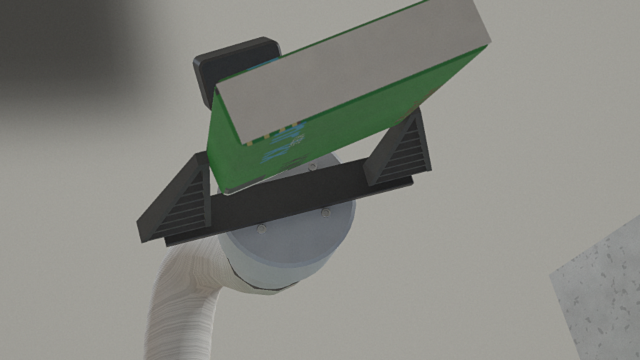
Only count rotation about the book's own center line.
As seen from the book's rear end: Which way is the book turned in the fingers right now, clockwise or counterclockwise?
Clockwise
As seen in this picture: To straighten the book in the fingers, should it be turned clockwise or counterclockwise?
Clockwise
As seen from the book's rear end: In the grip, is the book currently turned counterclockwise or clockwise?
Clockwise
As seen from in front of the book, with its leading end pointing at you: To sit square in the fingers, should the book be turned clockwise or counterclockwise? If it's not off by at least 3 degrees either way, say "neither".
Clockwise
